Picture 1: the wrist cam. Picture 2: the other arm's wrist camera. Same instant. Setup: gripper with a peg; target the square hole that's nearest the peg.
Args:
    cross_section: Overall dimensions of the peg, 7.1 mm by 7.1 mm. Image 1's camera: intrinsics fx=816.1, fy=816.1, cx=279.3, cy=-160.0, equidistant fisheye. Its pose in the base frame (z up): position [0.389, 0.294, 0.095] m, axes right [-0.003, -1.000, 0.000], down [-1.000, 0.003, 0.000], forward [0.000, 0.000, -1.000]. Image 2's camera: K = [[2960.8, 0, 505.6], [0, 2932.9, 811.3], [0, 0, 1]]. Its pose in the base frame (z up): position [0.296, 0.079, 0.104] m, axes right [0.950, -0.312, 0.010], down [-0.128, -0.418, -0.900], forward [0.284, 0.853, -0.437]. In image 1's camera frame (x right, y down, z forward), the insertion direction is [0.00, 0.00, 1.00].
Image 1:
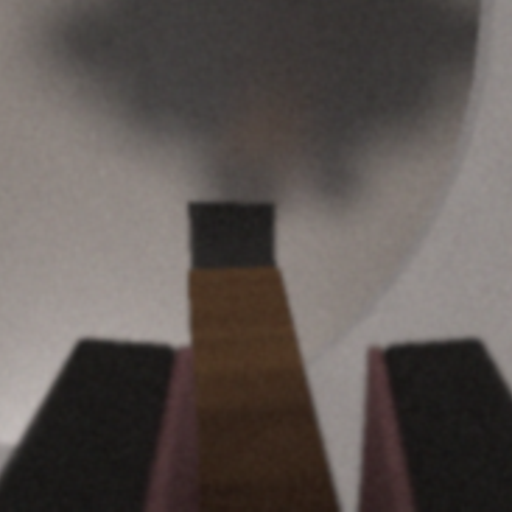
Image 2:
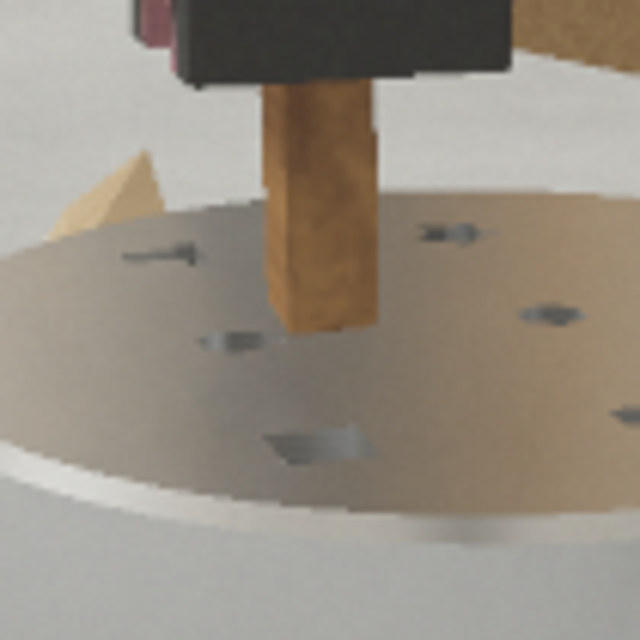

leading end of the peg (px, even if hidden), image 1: (234, 302)
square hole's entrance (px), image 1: (232, 240)
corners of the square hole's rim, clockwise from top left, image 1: (187, 201), (276, 202), (276, 276), (190, 275)
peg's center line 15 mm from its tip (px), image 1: (251, 428)
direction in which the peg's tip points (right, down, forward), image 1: [-0.12, -0.03, 0.99]
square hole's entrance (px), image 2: (322, 445)
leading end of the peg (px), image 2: (322, 316)
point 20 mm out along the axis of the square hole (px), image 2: (317, 199)
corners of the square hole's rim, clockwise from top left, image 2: (262, 435), (356, 426), (383, 456), (286, 465)
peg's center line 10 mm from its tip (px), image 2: (319, 195)
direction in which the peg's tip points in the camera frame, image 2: [-0.01, 0.84, 0.55]
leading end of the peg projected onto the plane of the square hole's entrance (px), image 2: (324, 448)
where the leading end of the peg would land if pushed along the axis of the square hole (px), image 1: (240, 239)
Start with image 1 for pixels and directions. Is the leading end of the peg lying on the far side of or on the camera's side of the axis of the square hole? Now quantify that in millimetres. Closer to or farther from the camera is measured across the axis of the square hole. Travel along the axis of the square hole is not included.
0.1 mm to the camera's side
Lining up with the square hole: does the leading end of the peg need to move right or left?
left
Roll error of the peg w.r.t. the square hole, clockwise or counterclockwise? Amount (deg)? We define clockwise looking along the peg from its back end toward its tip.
0 degrees
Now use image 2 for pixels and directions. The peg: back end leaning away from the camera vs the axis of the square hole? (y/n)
no
